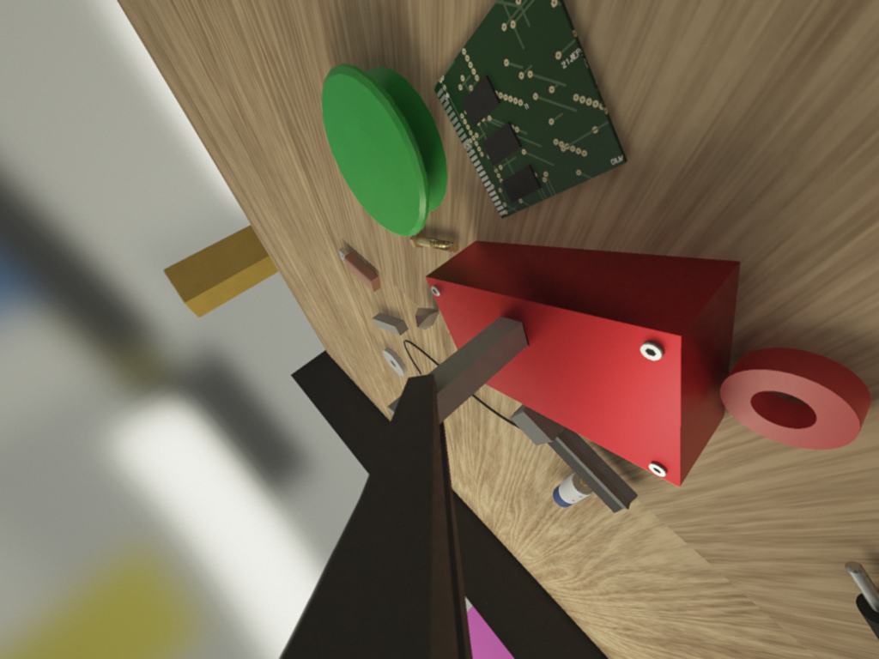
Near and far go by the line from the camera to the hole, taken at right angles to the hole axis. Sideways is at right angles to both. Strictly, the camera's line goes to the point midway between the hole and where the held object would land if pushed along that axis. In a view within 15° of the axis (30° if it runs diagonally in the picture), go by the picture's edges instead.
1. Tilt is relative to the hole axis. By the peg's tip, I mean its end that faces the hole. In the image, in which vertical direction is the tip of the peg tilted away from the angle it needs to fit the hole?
Down
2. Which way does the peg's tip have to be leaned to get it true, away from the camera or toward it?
Toward
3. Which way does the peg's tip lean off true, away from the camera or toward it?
Away
